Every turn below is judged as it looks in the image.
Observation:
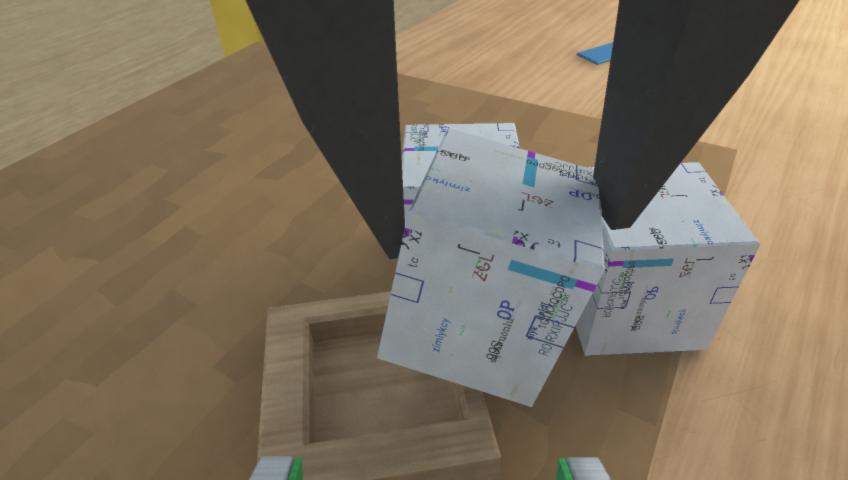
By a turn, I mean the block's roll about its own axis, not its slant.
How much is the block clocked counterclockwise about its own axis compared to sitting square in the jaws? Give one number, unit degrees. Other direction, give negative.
-23
